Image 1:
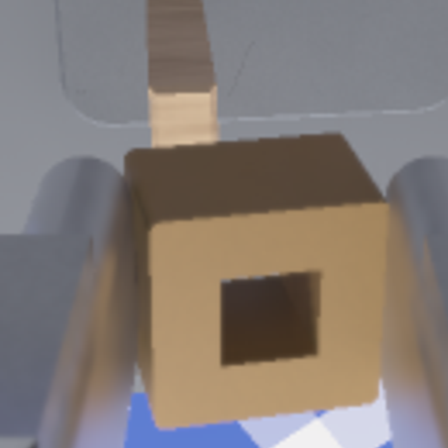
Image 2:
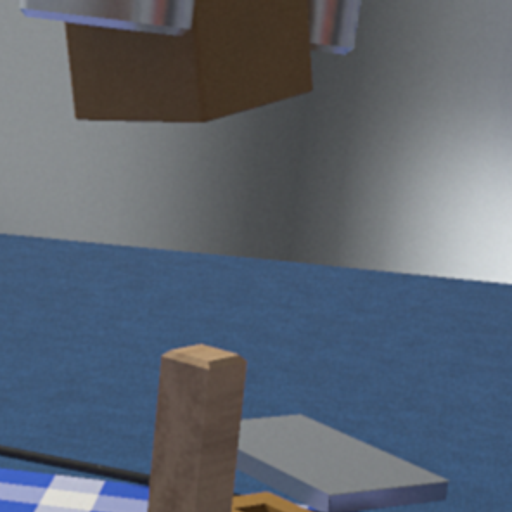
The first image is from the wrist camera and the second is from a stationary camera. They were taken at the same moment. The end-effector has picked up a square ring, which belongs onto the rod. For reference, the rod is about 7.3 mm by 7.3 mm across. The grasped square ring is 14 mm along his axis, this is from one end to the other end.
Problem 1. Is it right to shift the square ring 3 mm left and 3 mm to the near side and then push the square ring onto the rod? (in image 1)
Not yet. Tilt the square ring's back end 8° left and 7° to the near side, pivoting on its leading end. Then make that move, and guide it straight on.
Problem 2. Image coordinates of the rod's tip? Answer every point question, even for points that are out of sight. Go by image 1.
(184, 119)
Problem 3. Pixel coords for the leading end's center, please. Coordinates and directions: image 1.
(234, 239)
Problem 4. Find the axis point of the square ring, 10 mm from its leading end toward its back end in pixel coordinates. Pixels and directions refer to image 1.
(259, 294)
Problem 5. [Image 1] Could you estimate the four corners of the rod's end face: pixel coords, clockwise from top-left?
(155, 94), (210, 92), (212, 144), (158, 146)
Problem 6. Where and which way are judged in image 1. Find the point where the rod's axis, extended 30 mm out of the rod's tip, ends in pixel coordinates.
(193, 221)
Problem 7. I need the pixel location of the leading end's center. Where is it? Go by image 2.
(193, 105)
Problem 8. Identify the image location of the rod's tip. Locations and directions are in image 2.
(204, 352)
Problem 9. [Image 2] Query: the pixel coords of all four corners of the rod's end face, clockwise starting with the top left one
(170, 350), (201, 344), (239, 354), (208, 361)
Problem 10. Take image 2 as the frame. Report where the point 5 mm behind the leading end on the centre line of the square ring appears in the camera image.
(189, 62)
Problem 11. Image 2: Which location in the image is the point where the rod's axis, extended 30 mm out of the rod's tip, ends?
(229, 100)
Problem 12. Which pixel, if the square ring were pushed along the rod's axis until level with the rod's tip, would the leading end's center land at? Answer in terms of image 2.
(170, 352)
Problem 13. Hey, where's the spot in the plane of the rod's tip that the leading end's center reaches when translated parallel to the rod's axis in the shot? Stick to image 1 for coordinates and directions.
(218, 138)
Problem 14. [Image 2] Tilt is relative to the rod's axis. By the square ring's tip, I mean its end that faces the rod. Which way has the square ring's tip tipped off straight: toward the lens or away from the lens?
Away from the lens, by 3°.
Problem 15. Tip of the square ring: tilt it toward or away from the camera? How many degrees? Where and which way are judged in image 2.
Toward, 3°
